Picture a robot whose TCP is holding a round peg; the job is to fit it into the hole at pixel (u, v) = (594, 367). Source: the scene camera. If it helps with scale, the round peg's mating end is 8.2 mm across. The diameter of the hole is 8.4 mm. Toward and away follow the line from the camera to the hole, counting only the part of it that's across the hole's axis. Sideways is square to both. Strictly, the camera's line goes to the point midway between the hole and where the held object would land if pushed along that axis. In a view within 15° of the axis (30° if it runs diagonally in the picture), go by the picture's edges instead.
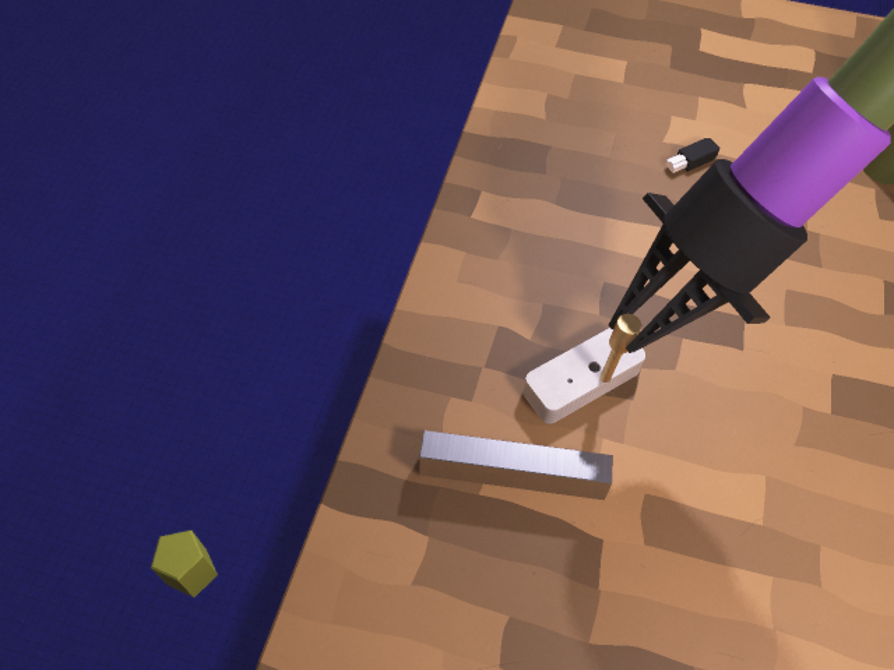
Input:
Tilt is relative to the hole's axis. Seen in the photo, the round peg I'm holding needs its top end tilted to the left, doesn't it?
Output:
Yes

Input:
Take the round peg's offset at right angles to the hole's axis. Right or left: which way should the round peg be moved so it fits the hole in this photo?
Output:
left

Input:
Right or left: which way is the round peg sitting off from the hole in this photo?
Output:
right

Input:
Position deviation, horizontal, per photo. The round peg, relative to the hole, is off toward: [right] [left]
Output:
Right

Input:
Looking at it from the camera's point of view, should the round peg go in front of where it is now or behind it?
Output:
behind

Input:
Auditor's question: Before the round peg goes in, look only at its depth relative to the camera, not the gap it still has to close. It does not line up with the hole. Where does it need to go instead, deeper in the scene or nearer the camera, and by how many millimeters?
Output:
Deeper in the scene, 7.1 mm
